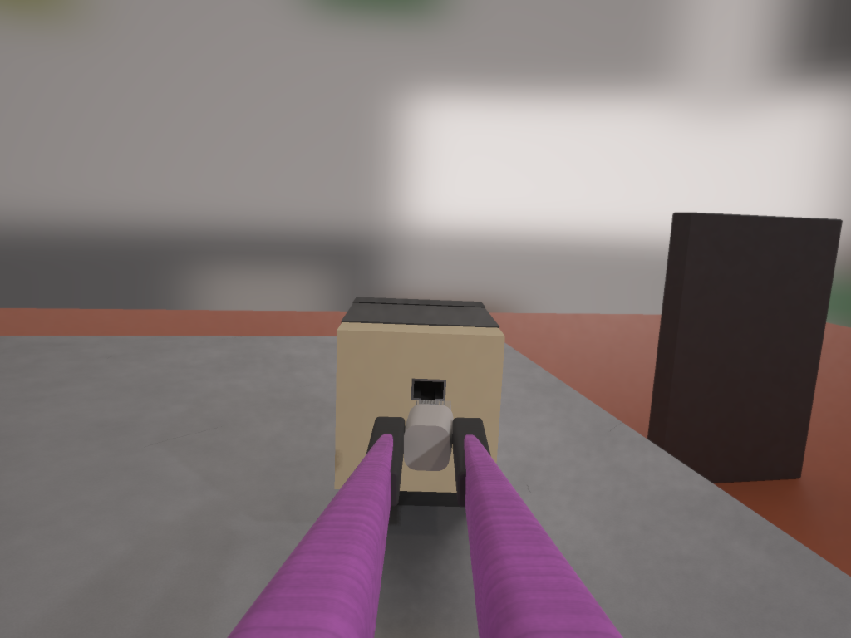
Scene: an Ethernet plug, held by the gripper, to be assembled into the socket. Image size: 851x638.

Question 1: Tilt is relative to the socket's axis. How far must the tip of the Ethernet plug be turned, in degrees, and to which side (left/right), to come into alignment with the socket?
6 degrees, left

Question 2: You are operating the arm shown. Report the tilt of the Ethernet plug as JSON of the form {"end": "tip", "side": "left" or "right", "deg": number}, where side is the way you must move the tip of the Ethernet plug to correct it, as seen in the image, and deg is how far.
{"end": "tip", "side": "left", "deg": 6}

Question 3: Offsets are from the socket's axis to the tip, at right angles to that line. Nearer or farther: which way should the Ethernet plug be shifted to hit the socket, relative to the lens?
Farther

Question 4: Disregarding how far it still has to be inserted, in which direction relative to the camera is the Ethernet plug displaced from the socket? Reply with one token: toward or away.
toward

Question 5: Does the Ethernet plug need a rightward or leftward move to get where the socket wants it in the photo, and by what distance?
Leftward, 1.3 mm

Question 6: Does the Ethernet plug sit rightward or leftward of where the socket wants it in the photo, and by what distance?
Rightward, 1.3 mm

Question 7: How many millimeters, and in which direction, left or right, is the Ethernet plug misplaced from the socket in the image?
1.3 mm, right
